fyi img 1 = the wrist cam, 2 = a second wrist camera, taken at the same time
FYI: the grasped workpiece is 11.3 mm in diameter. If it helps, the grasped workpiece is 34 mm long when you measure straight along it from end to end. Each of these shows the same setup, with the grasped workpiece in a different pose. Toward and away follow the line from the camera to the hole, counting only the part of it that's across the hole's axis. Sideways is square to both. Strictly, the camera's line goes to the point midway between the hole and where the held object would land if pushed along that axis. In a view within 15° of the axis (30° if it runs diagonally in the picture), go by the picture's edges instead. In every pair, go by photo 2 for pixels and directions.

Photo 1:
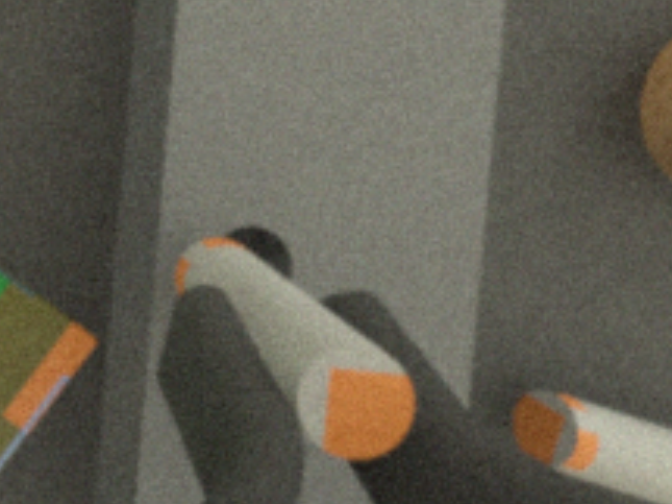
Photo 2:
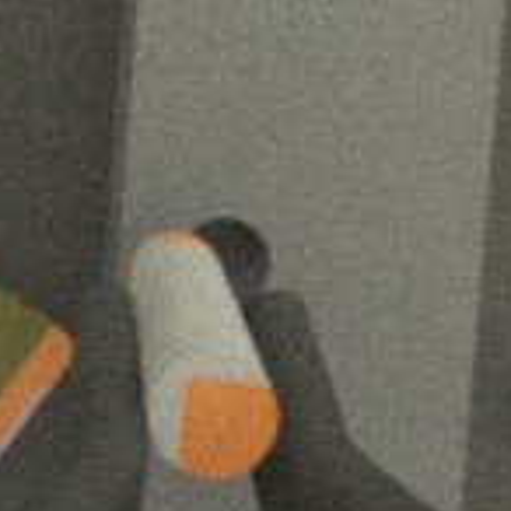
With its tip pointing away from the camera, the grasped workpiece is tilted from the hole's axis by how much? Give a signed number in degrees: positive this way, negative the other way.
1

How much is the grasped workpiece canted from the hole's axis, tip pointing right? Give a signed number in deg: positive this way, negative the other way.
3
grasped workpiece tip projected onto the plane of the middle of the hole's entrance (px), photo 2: (169, 263)

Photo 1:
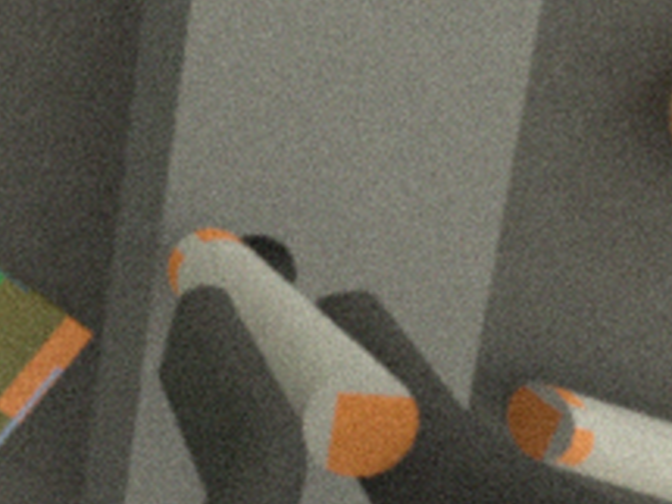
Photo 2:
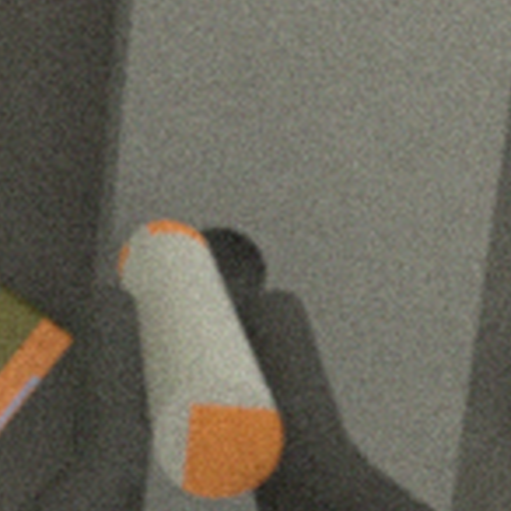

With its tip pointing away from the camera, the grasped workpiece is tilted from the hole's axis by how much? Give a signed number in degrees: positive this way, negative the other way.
0

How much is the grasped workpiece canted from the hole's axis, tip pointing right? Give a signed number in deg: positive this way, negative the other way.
0
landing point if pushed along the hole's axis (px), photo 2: (164, 261)

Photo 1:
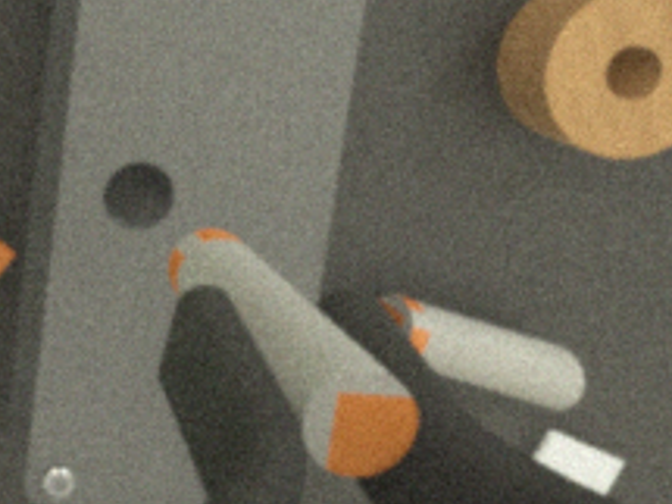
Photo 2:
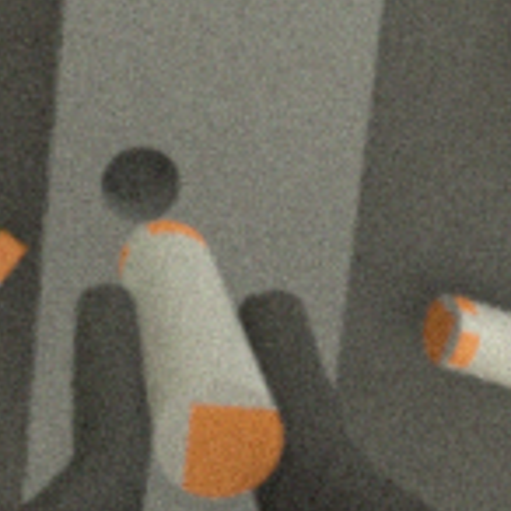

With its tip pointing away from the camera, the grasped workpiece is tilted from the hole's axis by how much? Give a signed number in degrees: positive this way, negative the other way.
0

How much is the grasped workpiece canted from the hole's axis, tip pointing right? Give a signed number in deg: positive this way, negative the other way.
0
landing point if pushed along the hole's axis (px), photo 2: (140, 184)

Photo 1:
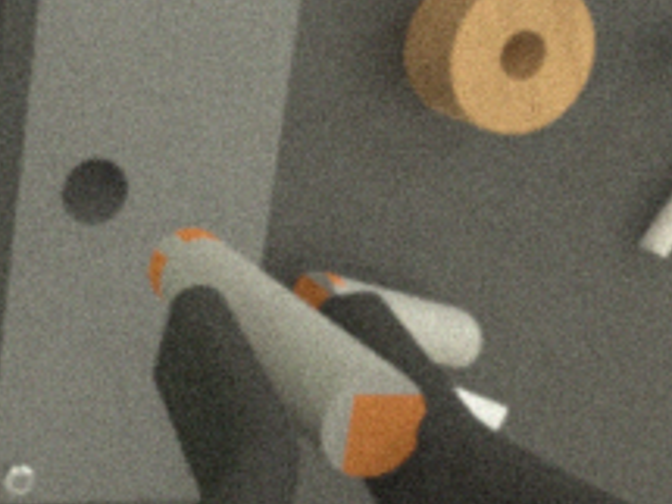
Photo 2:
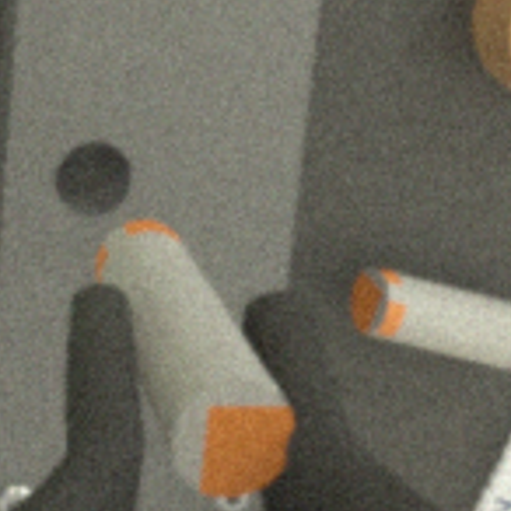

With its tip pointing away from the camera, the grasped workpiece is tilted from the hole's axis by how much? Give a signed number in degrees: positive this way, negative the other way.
0

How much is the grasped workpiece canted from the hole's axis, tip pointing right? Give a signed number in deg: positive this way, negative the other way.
0
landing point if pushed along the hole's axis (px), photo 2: (94, 178)
